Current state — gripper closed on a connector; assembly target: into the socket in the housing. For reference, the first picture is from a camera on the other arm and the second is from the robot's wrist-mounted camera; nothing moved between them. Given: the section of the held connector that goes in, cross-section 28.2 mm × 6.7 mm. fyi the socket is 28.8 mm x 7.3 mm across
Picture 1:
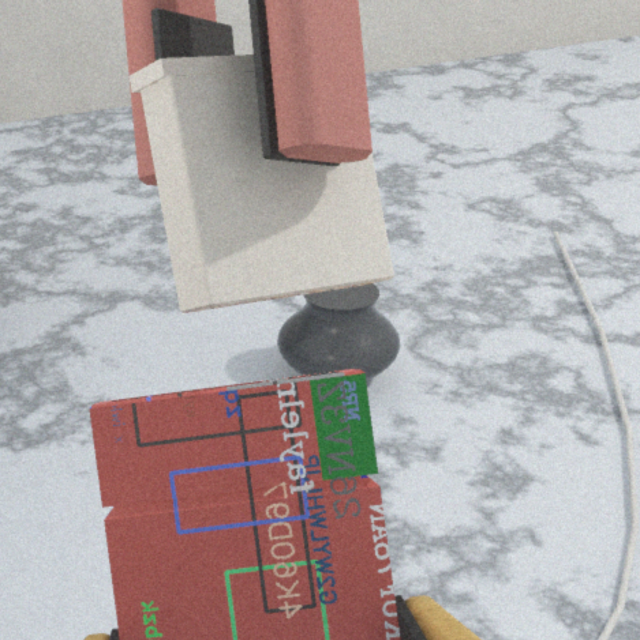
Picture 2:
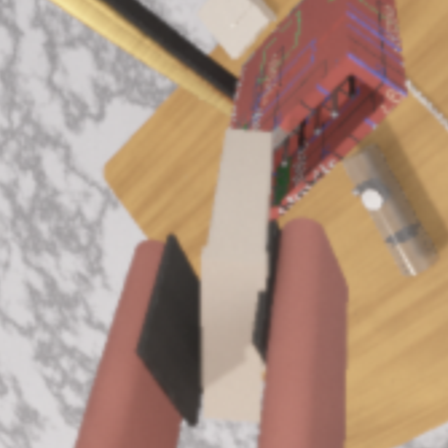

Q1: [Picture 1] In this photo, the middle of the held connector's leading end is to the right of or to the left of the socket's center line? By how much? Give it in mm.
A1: 9.3 mm right

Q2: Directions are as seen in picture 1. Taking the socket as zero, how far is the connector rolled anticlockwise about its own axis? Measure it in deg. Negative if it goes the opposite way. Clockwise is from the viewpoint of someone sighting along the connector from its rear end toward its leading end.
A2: 34.5

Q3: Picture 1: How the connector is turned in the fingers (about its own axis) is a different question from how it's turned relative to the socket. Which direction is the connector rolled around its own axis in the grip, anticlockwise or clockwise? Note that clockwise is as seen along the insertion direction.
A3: Clockwise

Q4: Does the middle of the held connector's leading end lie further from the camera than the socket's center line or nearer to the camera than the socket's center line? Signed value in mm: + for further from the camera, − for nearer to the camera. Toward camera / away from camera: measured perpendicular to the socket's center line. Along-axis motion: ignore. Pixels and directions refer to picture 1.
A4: -3.7

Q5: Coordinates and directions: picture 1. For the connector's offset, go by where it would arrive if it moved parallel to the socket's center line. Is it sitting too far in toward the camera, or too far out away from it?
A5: Too far in toward the camera
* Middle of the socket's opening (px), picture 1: [225, 386]
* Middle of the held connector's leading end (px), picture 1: [290, 295]
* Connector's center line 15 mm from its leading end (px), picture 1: [268, 173]
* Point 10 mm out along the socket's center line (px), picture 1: [214, 306]
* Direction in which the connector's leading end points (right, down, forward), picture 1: [0.18, 0.98, -0.01]
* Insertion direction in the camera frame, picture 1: [0.13, 0.99, -0.01]
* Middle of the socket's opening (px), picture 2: [308, 145]
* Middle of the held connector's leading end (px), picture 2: [246, 207]
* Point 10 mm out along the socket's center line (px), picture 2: [306, 185]
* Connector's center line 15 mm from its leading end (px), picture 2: [239, 275]
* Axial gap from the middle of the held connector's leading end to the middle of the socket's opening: 10.0 mm
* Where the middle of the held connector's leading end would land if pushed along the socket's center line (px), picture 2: [252, 167]
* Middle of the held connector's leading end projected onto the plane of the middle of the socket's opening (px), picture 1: [301, 377]
